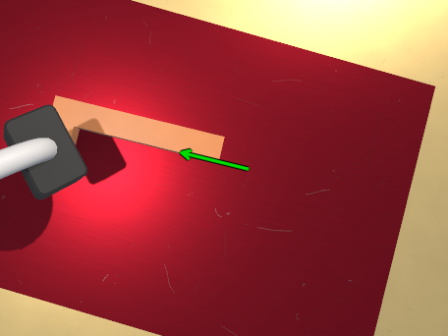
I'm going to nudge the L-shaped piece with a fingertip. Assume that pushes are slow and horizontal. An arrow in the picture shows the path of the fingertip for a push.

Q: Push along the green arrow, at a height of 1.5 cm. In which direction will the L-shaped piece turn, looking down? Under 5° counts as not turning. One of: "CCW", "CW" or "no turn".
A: no turn
